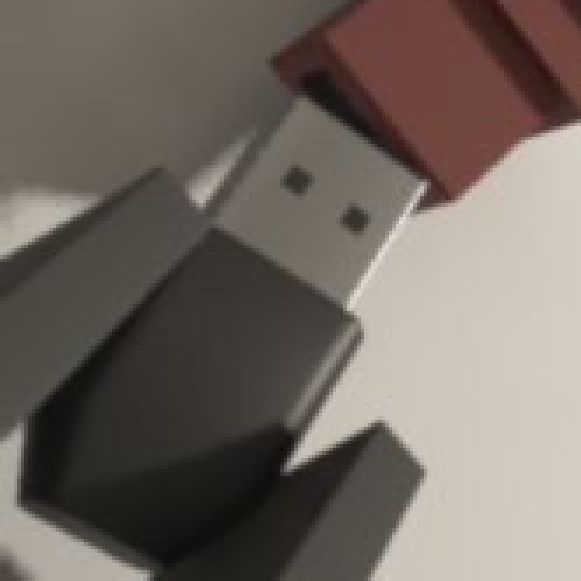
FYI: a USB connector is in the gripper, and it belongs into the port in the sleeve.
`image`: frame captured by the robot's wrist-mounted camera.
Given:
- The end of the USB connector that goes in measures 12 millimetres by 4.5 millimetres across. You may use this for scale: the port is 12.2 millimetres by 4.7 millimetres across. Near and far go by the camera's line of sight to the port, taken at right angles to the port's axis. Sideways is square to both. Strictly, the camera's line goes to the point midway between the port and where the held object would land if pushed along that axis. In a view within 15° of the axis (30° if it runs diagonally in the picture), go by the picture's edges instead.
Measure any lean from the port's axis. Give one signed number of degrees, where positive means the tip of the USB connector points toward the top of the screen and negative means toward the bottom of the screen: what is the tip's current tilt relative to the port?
16
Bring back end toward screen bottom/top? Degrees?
Toward screen top, 16°
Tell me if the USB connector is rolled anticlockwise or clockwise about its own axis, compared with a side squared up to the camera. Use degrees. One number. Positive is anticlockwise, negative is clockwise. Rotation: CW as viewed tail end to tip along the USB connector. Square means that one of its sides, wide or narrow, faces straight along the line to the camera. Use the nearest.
-18
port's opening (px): [358, 133]
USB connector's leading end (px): [352, 143]
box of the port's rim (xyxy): [294, 66, 422, 198]
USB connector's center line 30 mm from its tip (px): [111, 507]
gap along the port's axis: 1.8 mm
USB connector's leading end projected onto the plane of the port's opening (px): [368, 130]
